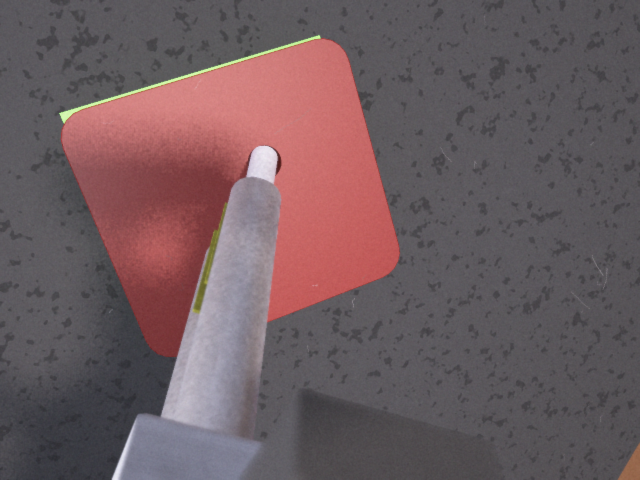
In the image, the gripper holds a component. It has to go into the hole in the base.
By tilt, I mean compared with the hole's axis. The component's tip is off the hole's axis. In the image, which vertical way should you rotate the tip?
Down

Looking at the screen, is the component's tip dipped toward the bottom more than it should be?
No

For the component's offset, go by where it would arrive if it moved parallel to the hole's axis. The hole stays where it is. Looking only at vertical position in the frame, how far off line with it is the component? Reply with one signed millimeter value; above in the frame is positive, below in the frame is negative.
+2 mm

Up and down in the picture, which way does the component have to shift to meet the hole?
Down

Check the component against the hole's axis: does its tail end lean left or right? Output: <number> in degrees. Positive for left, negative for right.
14

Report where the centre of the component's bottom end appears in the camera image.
(264,157)

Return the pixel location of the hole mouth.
(264,162)

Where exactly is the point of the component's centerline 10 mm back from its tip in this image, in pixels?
(261,173)

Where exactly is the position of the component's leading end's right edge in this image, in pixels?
(277,158)

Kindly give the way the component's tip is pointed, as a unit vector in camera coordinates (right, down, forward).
[0.01, -0.61, 0.79]

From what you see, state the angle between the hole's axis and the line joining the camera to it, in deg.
10°

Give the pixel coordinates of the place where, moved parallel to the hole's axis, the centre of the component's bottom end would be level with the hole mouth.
(263,157)
